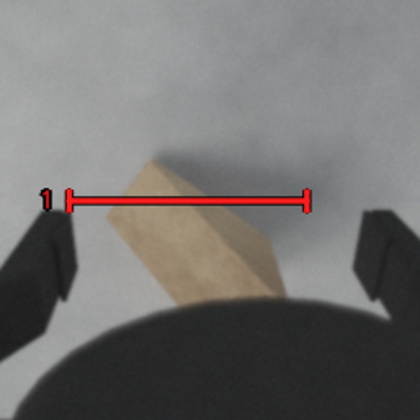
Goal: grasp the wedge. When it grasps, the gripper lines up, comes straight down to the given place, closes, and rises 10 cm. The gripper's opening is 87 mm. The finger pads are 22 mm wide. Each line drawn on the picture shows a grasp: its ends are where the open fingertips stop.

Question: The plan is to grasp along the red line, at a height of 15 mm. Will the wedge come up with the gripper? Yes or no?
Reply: No
